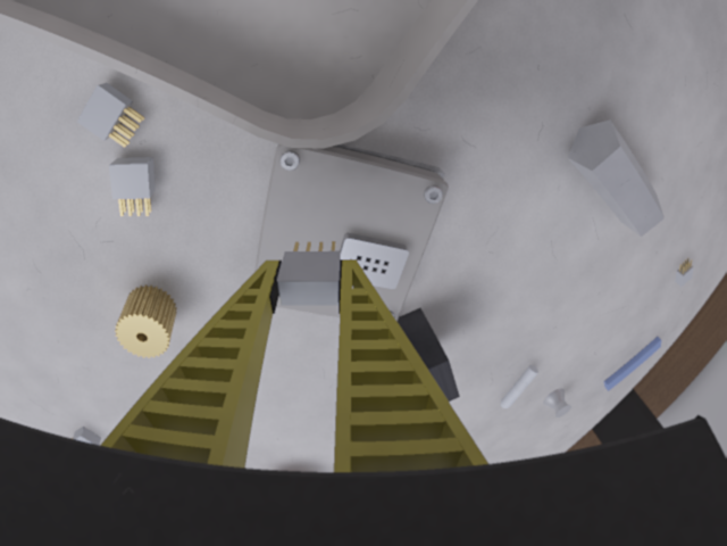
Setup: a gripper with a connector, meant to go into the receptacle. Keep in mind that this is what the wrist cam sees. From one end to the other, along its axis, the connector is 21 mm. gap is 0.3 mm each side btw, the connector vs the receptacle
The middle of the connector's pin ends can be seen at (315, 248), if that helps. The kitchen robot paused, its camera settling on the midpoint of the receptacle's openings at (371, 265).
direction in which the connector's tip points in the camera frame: [-0.02, -0.59, 0.81]
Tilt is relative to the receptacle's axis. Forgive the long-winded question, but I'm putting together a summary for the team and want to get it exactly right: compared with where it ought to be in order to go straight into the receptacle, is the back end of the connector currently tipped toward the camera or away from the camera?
Away
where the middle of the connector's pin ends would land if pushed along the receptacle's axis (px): (316, 215)
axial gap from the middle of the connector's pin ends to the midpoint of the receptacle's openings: 23.7 mm
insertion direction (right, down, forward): [-0.09, -0.52, 0.85]
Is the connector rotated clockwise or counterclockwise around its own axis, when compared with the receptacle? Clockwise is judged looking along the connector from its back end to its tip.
counterclockwise
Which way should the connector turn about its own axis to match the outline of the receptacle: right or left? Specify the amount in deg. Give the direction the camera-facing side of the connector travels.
15° right
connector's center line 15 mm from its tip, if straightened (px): (314, 275)
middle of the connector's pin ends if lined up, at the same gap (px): (379, 302)
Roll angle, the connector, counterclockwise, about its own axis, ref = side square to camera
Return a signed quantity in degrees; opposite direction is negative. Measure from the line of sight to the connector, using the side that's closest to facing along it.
11
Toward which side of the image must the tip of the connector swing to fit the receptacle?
Left
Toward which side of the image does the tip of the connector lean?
Right
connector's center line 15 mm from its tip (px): (310, 279)
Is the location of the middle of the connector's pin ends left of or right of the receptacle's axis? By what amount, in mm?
17.4 mm left
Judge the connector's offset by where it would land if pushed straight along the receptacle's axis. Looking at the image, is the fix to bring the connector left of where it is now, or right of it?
The fix is to bring it right.
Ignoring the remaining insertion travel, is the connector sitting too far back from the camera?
No.
